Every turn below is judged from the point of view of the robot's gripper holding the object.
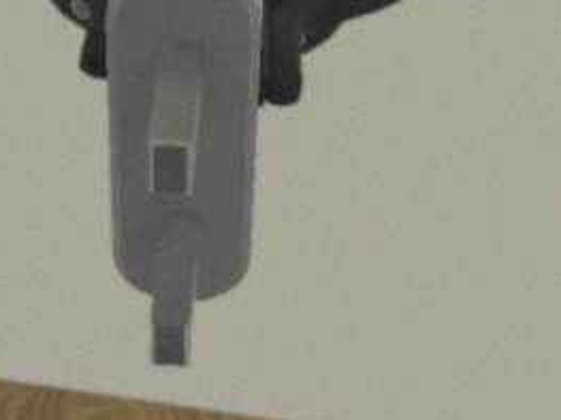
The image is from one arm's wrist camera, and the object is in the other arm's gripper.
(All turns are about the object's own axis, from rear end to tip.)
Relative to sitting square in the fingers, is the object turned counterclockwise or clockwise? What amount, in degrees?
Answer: 7 deg clockwise
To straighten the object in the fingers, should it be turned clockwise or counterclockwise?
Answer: counterclockwise
